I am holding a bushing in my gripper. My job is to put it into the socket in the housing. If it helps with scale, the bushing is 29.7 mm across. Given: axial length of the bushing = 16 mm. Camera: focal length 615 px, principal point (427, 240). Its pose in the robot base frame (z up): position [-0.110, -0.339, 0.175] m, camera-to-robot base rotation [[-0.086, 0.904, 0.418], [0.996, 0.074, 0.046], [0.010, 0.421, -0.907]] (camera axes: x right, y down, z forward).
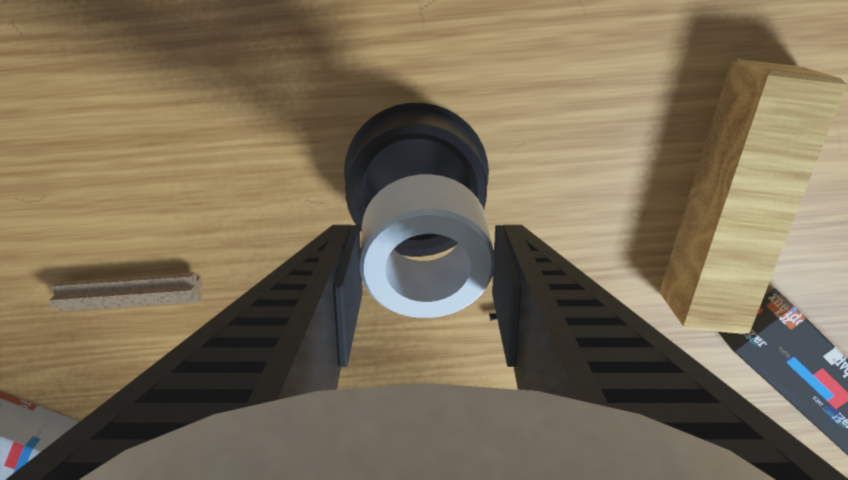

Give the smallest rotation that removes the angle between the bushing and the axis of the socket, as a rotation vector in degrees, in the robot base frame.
[3, -9, 0]
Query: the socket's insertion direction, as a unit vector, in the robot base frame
[0.00, 0.00, -1.00]
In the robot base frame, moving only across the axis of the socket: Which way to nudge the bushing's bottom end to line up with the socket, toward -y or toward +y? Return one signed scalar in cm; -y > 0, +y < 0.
0.21
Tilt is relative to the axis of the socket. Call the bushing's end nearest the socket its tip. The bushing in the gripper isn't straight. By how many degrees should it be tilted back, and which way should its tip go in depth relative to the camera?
10°, tip away from the camera
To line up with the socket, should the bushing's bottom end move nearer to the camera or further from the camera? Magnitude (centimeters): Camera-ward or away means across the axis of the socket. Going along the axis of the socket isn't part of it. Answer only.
0.01 cm nearer
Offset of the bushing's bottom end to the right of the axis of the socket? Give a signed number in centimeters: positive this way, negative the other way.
0.21
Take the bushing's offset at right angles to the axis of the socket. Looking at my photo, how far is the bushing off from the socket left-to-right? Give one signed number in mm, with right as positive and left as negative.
+2.1 mm
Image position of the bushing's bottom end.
(424, 229)
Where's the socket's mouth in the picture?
(416, 193)
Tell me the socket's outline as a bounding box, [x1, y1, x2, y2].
[361, 140, 470, 243]
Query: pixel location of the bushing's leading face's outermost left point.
(362, 230)
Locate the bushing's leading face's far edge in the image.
(423, 278)
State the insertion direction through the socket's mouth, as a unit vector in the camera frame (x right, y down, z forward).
[-0.01, -0.42, 0.91]
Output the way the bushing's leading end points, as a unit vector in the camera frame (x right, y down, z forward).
[-0.05, -0.56, 0.82]
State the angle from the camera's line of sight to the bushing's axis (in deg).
34
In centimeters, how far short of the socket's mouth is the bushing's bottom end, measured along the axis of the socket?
2.36 cm
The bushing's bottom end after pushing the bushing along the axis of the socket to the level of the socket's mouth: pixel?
(423, 194)
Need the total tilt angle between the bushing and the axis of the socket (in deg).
10
